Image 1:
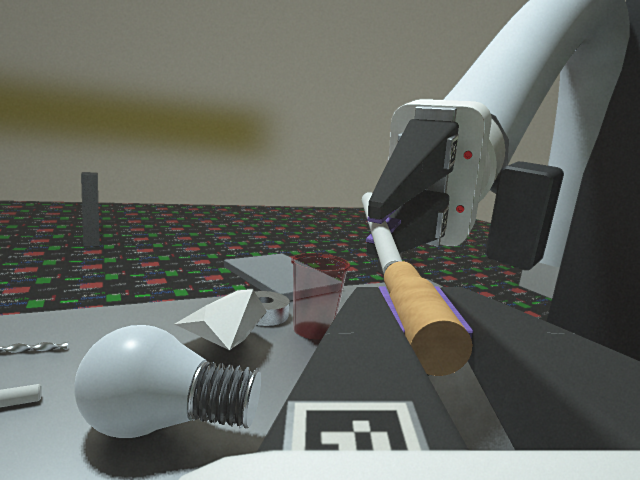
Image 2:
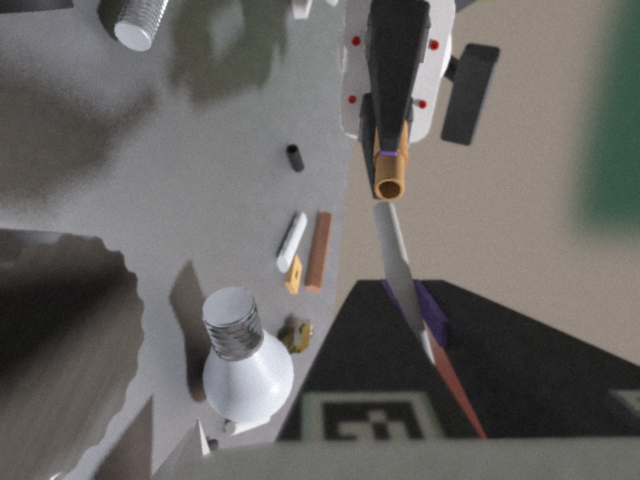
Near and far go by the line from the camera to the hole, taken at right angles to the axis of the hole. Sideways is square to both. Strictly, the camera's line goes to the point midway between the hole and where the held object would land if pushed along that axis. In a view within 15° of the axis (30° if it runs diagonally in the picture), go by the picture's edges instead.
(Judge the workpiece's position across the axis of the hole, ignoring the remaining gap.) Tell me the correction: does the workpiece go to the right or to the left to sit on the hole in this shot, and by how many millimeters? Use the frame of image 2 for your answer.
To the right, 2 millimeters
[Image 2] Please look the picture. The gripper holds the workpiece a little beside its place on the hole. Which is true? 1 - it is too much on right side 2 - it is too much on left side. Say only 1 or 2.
2
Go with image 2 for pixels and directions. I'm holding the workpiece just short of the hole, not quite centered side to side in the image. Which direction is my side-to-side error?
Leftward.
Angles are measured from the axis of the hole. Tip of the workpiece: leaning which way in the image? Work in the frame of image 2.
Left
